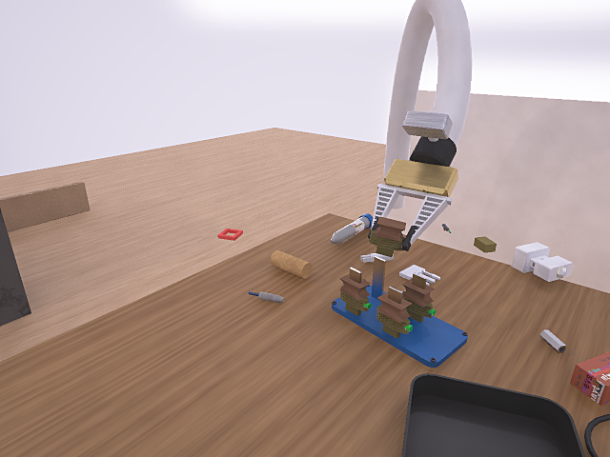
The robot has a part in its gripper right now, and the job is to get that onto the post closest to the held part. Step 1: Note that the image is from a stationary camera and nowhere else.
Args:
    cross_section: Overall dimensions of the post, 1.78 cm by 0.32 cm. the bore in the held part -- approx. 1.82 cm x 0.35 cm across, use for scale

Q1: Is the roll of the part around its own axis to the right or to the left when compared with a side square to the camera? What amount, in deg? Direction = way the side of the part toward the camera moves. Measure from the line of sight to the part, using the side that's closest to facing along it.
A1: Unclear from this view: somewhere between 4 degrees left and 24 degrees right. A closer look or another angle would help.
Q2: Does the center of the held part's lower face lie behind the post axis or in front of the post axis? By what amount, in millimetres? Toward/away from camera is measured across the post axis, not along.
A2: Hard to tell from this view: somewhere between 9.0 mm in front and 4.0 mm behind. I'd look again from closer, or from another side.
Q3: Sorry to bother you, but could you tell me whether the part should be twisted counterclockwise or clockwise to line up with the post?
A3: Clockwise
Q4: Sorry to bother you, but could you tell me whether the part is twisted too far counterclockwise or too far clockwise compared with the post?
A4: Counterclockwise
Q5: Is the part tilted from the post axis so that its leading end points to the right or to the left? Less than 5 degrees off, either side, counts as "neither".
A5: Left
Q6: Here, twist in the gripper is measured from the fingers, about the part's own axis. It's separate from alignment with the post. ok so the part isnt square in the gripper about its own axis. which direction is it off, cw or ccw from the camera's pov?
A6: ccw
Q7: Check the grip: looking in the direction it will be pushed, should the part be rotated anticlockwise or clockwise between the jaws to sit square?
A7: It should be rotated clockwise between the jaws.
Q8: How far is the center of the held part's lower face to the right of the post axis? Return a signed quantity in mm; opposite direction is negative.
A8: 4.8
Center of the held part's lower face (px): (384, 254)
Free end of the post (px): (380, 258)
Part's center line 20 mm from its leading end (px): (387, 241)
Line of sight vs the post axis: 64 degrees
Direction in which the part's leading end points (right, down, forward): [-0.12, 0.86, 0.49]
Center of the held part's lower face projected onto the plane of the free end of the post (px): (383, 259)
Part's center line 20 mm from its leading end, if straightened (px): (385, 240)
